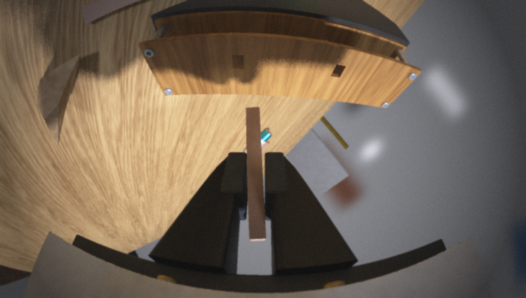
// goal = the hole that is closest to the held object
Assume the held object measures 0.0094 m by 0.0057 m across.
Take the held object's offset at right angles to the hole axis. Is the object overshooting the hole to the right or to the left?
right
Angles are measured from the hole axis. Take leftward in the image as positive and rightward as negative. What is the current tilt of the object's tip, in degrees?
3°
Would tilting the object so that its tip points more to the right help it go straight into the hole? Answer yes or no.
yes
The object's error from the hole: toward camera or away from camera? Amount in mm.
Away from camera, 1.9 mm.
